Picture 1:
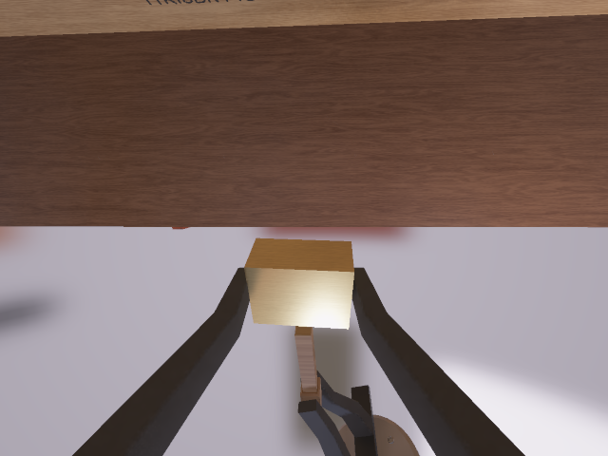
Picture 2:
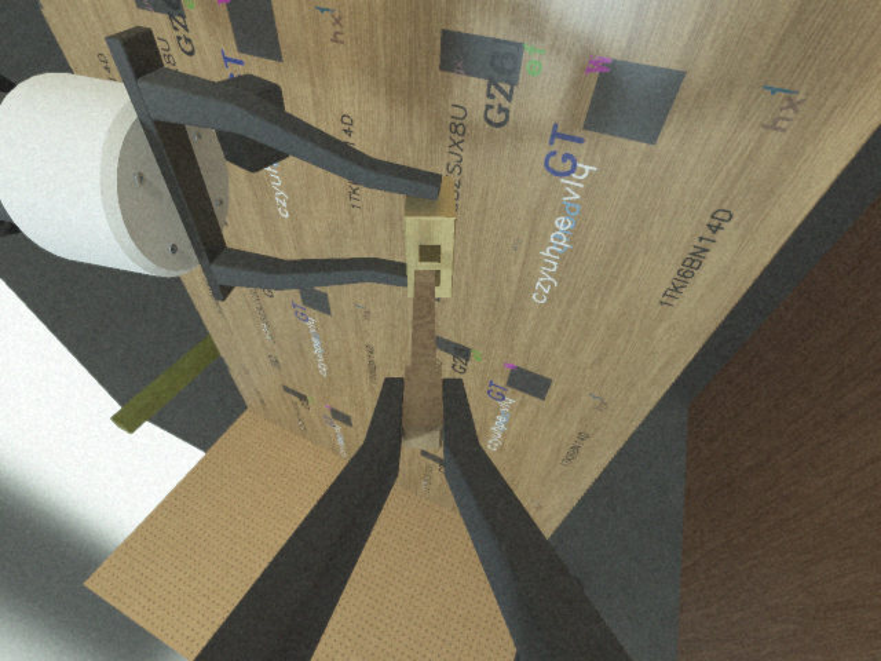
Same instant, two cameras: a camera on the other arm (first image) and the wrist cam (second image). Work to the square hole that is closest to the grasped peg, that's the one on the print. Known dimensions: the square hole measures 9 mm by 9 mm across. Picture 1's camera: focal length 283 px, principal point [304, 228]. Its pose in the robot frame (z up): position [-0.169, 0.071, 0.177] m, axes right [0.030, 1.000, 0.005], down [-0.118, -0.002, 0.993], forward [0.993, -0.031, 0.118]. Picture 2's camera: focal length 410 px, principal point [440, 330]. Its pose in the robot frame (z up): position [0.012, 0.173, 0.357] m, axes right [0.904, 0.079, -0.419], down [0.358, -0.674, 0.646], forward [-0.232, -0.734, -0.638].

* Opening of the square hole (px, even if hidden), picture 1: [310, 310]
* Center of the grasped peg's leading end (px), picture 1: [303, 328]
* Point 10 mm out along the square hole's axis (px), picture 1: [310, 324]
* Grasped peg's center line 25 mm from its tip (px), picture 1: [307, 359]
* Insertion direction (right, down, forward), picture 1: [-0.02, -0.85, -0.53]
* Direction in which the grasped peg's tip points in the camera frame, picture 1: [-0.08, -0.84, -0.54]
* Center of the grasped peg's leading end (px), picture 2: [424, 277]
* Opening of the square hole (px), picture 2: [429, 254]
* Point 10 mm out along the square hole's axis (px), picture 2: [429, 270]
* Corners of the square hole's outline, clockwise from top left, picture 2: [418, 245], [441, 245], [440, 263], [419, 263]
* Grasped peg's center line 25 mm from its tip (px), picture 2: [424, 319]
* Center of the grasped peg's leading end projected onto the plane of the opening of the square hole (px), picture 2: [425, 260]
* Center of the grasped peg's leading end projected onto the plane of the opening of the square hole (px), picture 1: [302, 313]
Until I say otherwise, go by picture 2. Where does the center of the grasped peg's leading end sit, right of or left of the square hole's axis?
Left
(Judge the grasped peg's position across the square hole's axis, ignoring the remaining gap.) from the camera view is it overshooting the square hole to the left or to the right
to the left
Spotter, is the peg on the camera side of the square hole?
No
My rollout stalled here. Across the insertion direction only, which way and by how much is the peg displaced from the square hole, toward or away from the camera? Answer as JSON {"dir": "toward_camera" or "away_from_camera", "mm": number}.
{"dir": "away_from_camera", "mm": 3.4}
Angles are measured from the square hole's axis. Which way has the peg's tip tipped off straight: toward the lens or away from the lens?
Away from the lens, by 3°.
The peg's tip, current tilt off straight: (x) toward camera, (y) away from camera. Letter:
y
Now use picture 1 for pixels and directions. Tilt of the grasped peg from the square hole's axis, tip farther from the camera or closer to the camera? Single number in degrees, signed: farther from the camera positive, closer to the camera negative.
0
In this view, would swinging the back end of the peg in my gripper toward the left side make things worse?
No
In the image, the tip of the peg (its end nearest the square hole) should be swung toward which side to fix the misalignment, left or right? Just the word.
right
